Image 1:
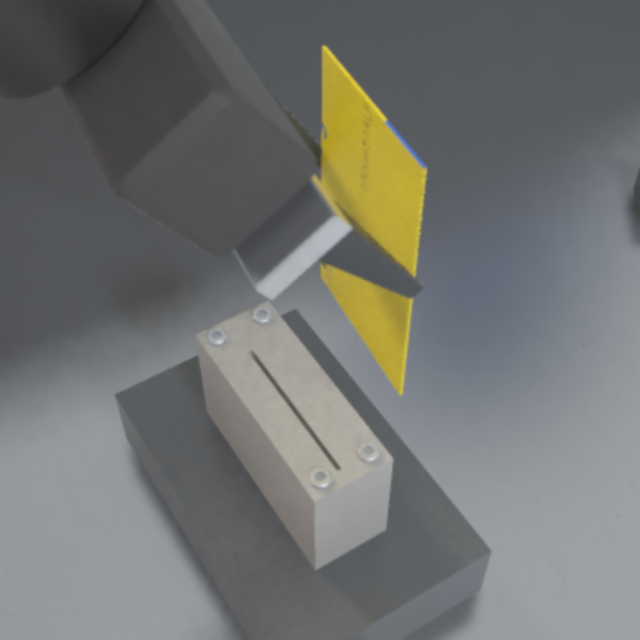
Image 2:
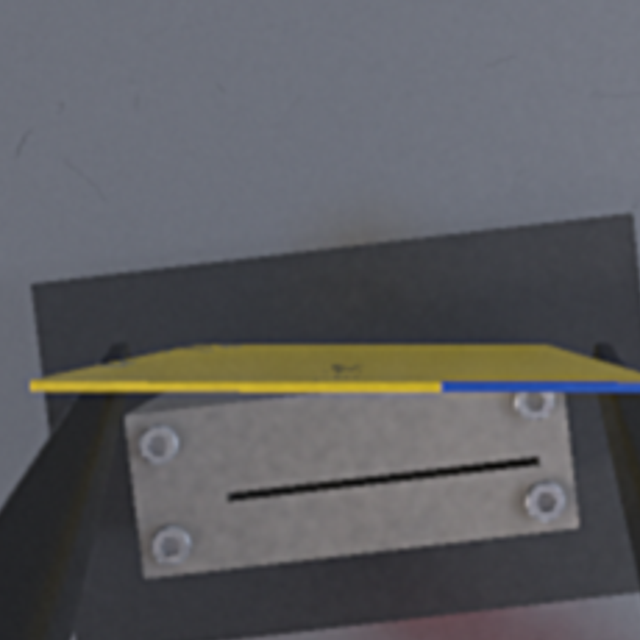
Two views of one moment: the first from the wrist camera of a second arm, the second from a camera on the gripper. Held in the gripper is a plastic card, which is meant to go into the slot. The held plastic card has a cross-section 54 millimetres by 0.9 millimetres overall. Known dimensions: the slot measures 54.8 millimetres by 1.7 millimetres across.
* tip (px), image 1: (359, 333)
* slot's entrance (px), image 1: (293, 407)
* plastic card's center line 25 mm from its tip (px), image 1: (362, 276)
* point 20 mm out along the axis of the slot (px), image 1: (291, 370)
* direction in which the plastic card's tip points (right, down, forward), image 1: [-0.01, 0.64, 0.77]
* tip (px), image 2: (371, 347)
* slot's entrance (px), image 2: (383, 479)
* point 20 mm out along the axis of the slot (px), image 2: (385, 500)
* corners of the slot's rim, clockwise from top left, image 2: (230, 492), (535, 456), (536, 466), (231, 501)
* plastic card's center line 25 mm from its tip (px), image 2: (367, 355)
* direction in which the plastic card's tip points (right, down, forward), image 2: [0.03, 0.00, 1.00]
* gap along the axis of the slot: 23 mm
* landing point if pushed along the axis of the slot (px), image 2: (370, 340)
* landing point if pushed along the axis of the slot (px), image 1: (357, 376)
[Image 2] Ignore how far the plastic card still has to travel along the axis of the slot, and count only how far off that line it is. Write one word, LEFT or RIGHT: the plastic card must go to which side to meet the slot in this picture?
RIGHT
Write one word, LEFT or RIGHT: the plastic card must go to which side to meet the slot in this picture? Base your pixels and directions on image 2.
RIGHT
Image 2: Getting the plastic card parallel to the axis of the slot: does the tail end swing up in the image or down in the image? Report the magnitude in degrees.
down, 1 degree
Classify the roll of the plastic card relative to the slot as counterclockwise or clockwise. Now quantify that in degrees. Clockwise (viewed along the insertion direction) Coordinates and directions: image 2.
clockwise, 7 degrees
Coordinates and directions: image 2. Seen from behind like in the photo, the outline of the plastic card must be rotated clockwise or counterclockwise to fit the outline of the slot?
counterclockwise
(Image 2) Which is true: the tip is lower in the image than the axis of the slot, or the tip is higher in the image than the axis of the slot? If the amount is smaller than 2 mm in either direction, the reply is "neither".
higher
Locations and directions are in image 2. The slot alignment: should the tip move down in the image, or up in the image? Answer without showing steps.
down
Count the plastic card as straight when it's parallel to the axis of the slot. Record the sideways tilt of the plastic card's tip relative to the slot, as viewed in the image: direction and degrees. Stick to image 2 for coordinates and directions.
Right, 2°
